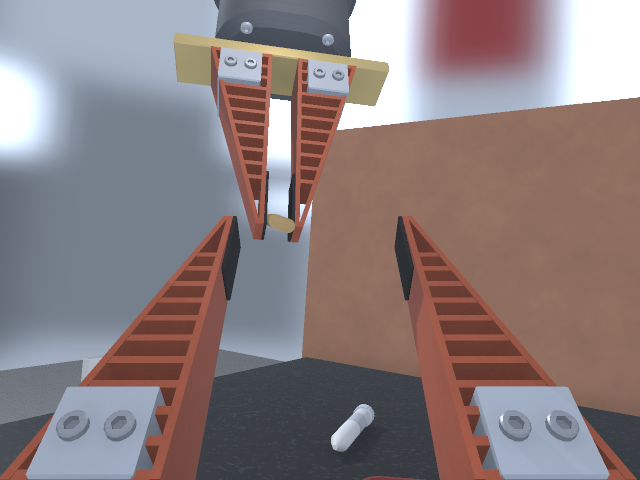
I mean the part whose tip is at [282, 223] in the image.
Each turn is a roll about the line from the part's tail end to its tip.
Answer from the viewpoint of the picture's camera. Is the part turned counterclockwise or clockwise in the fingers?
Clockwise
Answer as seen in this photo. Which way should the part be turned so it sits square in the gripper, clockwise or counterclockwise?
Counterclockwise
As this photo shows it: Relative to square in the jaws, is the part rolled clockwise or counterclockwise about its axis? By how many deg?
16° clockwise
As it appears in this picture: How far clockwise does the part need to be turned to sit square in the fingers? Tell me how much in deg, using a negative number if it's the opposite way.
-16
